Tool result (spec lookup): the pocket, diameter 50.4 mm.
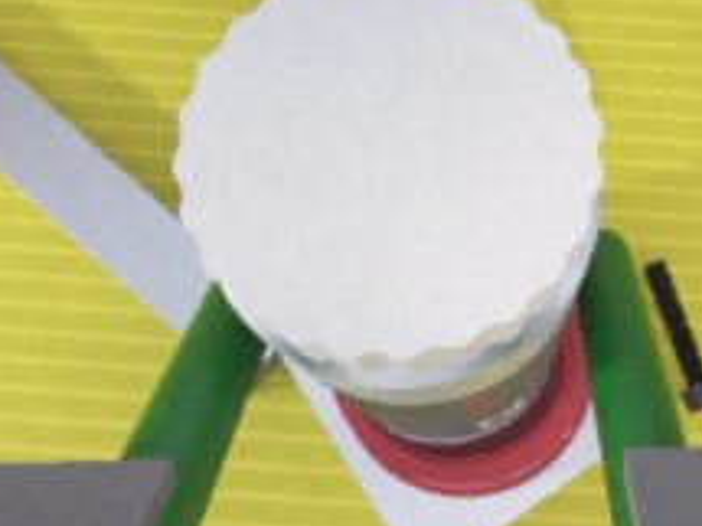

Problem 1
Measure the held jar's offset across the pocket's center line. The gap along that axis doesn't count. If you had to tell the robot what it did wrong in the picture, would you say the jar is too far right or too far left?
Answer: I'd say it's too far left.

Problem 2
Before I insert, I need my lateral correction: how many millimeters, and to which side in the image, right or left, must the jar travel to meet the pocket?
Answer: 2.8 mm, right

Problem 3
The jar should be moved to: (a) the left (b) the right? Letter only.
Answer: b
